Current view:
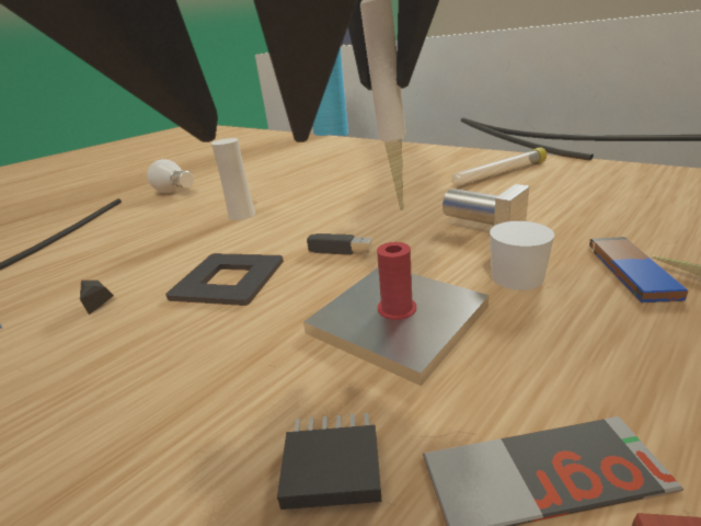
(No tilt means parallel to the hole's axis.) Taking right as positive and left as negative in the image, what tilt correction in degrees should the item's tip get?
-4°
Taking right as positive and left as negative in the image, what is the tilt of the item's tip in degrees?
4°
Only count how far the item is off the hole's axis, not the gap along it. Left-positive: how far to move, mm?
4.5 mm
